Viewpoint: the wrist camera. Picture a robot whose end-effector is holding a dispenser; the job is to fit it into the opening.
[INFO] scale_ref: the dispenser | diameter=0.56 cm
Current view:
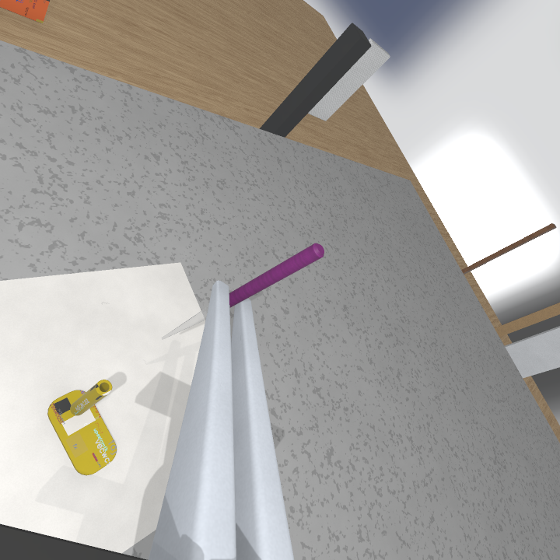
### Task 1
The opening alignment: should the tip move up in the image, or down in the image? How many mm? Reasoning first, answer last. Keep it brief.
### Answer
Tip at [162, 338], opening at [104, 387]
Gap along the axis ≈ 73.5 mm
Pushed straight in, it lands at [109, 381]
Its miss has a component of 7.0 px up in the image
Scale that way ≈ 1.57 px/mm
Offset = 7.0 / 1.57 = 4.5 mm
Answer: Down, 4.5 mm

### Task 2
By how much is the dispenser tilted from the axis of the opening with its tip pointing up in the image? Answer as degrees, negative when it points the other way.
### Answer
+4

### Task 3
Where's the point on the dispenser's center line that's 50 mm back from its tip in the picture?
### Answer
[219, 306]

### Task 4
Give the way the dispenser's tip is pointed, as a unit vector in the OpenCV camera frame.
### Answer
[-0.69, 0.37, 0.62]

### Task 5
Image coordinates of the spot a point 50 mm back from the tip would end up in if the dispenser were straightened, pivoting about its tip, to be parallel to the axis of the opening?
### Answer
[214, 296]

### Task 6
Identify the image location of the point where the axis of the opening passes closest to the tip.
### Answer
[157, 345]
